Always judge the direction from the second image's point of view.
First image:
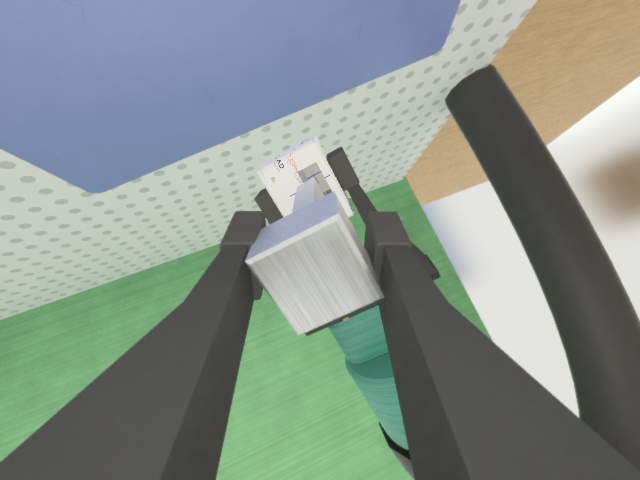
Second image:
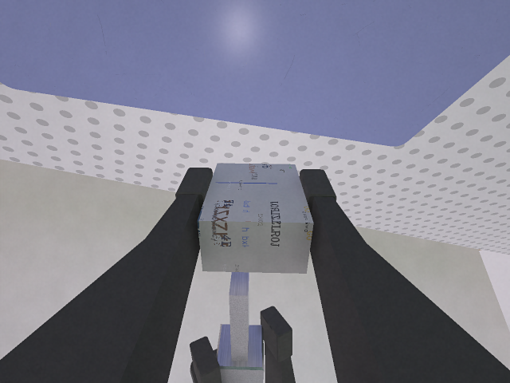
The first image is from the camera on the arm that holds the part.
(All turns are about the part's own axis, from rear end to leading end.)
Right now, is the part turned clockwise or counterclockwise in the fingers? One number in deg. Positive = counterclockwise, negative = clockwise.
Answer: -28.6
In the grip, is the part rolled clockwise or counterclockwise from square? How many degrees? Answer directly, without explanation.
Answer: Clockwise, 28.6 degrees
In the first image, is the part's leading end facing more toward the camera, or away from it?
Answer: Away
